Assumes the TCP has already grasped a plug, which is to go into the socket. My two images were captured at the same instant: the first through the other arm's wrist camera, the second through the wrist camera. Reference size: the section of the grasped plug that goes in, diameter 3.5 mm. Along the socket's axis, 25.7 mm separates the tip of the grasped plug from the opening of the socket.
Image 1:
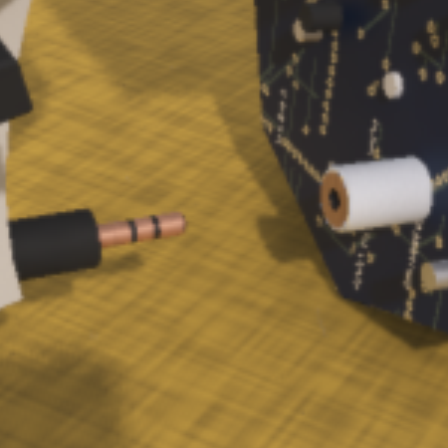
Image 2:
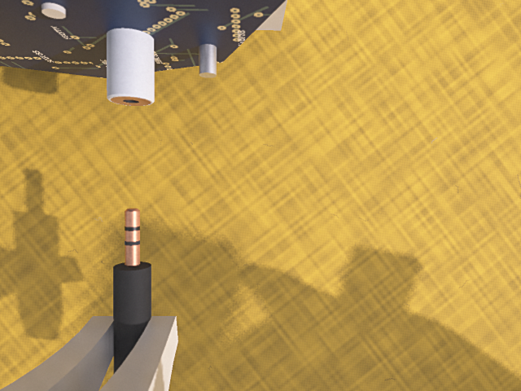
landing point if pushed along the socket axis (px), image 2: [131, 101]
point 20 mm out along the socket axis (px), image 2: [131, 185]
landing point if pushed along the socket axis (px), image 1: [334, 202]
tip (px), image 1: [183, 222]
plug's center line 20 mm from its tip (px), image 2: [132, 290]
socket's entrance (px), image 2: [131, 101]

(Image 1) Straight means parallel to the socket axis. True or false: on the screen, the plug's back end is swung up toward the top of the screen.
False

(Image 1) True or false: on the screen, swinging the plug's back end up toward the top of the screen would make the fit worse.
False
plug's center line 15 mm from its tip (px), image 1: [85, 238]
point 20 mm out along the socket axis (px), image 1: [218, 215]
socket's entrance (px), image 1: [334, 199]
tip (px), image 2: [132, 208]
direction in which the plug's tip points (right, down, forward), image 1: [0.88, -0.15, 0.46]

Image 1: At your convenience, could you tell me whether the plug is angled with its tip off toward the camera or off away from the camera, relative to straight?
Toward

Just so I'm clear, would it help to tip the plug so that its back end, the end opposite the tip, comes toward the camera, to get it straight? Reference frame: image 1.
Yes
